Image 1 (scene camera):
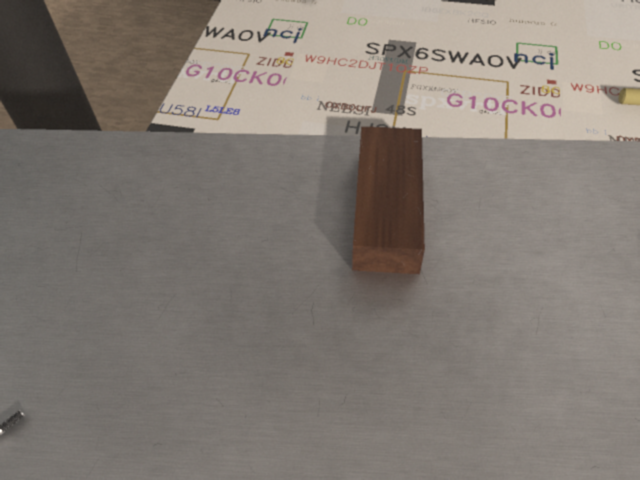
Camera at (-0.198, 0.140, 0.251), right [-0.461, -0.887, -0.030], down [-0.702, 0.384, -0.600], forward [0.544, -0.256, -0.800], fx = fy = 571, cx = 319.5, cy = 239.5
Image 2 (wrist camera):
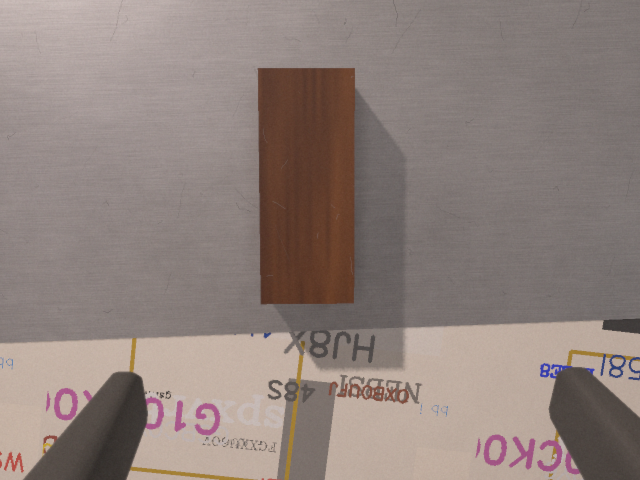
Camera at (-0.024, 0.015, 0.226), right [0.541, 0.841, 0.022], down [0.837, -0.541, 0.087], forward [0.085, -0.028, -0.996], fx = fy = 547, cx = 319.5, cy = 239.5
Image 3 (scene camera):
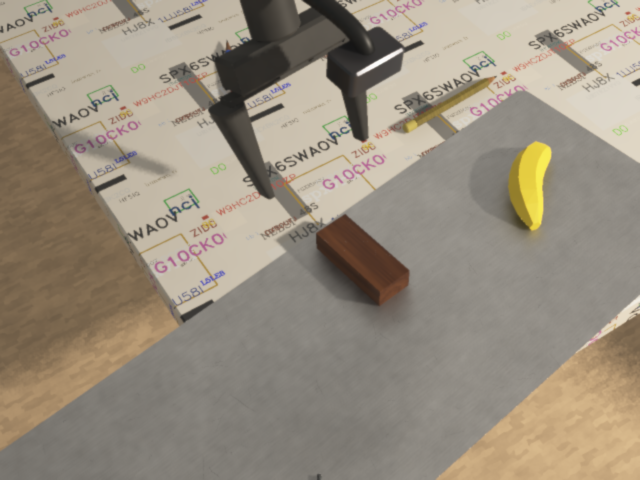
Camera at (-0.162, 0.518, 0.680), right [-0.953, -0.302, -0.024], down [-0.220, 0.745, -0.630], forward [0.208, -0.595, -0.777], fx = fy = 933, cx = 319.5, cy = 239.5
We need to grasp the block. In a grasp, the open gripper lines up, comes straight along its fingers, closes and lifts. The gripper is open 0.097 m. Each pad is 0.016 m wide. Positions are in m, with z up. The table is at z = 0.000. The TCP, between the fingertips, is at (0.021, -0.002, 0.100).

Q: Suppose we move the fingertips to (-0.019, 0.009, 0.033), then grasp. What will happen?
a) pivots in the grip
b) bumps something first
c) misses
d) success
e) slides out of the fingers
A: c
